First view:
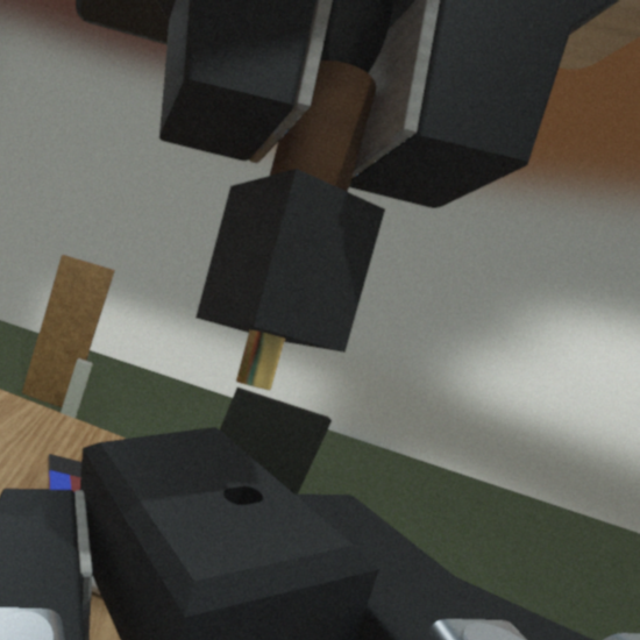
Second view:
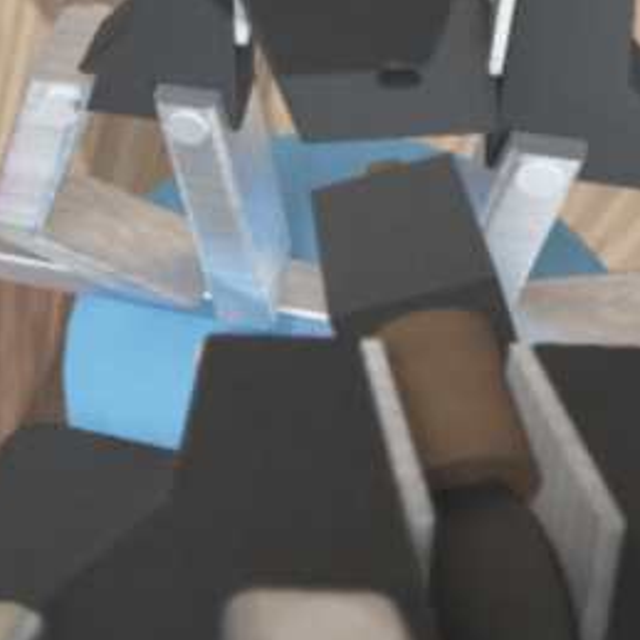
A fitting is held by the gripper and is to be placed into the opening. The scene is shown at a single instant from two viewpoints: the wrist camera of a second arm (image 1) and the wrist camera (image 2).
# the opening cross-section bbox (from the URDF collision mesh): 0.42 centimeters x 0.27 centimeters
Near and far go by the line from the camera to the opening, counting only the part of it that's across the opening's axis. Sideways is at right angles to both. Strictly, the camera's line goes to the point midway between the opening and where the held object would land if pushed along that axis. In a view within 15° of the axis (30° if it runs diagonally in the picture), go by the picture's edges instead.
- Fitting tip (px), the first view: [252, 386]
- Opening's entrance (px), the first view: [243, 495]
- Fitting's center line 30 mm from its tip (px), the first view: [336, 80]
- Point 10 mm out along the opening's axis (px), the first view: [260, 409]
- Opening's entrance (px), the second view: [398, 78]
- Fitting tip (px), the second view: [382, 171]
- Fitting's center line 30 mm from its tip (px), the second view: [467, 494]
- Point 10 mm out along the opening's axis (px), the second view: [389, 164]
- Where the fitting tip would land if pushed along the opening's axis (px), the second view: [394, 68]
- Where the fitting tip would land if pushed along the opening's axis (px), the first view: [233, 486]

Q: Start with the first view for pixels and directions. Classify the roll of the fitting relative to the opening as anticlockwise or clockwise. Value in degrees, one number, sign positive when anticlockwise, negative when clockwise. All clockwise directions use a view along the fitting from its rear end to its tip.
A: 1.6

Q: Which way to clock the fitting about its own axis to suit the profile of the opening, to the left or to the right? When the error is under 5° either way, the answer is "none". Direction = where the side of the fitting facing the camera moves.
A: none

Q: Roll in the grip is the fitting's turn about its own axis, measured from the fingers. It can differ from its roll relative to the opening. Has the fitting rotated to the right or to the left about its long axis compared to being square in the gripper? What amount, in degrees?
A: Right, 21.7°

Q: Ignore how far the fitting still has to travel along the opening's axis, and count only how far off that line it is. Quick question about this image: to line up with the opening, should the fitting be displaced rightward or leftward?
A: It should be displaced rightward.

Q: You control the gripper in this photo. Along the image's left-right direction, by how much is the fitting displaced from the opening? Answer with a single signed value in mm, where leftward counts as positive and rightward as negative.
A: +1.0 mm

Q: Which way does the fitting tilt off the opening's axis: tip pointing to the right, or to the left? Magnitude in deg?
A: Left, 3.8°

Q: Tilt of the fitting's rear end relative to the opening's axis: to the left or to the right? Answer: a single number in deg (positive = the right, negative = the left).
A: 3.8

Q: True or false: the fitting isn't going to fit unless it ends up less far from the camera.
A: True

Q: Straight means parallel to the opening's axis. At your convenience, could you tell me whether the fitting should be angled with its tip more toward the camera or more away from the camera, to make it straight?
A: Away

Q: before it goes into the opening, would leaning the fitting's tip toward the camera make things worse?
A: yes

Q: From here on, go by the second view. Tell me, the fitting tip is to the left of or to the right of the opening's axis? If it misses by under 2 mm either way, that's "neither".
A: neither
